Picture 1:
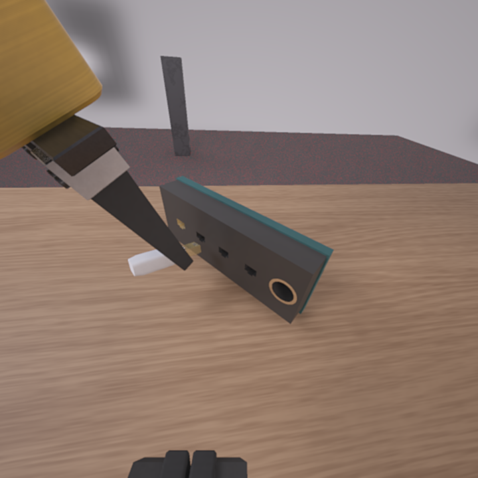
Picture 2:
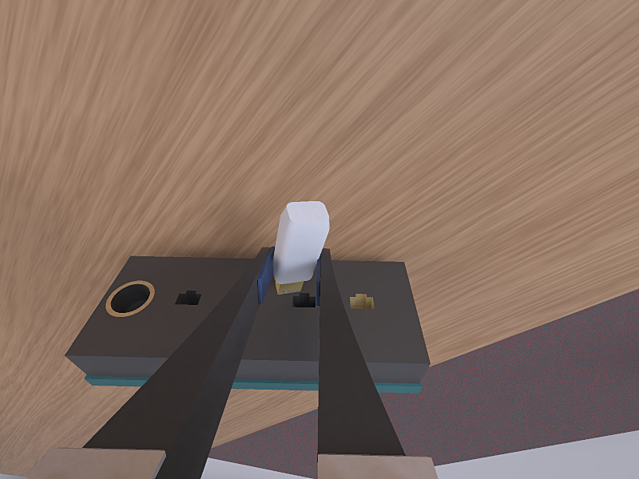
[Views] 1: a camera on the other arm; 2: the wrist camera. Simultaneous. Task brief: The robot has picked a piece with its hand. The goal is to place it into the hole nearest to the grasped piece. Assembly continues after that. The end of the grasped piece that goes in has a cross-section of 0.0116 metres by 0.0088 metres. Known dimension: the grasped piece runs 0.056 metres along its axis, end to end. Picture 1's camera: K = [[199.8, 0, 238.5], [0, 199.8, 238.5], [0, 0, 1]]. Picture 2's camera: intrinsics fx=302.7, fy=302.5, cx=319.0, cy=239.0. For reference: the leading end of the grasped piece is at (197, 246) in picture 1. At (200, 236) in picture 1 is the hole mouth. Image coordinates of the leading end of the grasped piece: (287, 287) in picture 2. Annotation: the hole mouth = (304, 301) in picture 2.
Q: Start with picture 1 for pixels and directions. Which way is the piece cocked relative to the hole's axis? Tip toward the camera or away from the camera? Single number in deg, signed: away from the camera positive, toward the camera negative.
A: -2

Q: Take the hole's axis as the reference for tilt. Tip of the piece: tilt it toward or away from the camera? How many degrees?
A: Away, 2°

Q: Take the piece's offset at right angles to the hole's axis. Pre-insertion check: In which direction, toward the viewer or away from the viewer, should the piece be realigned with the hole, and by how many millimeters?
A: Away from the viewer, 5 mm

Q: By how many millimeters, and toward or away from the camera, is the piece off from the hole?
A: 5 mm toward the camera.

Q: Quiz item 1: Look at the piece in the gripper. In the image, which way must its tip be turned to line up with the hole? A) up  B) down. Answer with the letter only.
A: A

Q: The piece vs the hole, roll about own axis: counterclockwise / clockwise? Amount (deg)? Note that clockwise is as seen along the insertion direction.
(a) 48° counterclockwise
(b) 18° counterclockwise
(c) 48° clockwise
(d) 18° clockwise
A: b

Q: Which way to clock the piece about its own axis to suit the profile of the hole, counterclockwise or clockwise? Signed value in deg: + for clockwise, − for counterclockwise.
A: 18
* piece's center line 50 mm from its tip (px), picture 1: (139, 265)
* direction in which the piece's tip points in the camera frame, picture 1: [0.77, -0.26, 0.58]
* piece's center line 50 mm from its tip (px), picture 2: (305, 221)
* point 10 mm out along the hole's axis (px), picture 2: (303, 289)
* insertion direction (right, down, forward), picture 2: [-0.01, 0.73, 0.68]
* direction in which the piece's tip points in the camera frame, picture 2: [-0.21, 0.62, 0.76]
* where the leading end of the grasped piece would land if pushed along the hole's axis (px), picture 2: (289, 299)
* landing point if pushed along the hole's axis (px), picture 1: (206, 241)
